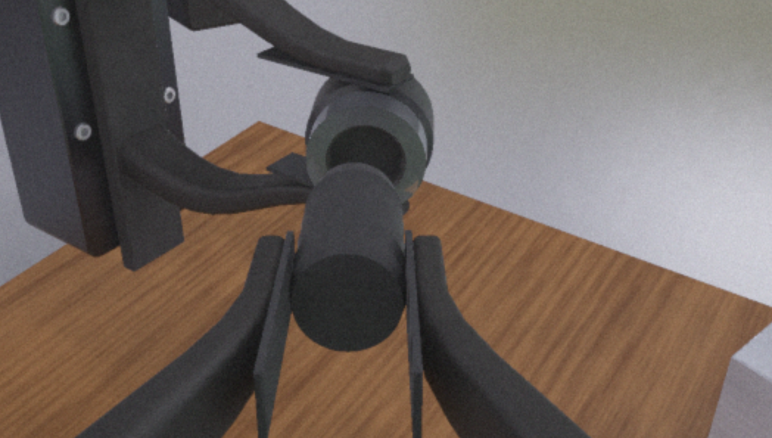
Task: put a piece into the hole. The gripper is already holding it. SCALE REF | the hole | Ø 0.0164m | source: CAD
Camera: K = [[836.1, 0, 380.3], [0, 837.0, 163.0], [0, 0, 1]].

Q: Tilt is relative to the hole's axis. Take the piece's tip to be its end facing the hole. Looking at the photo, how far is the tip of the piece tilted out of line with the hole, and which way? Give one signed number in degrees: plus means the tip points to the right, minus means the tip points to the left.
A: -2°
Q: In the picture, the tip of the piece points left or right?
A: left
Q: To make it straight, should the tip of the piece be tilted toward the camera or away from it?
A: The tip should be tilted 7° toward the camera.
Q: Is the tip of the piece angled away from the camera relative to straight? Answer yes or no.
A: yes
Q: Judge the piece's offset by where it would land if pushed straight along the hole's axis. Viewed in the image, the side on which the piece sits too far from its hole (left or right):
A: Left
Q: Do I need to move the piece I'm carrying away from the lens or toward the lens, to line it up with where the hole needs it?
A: I need to move it away from the lens.
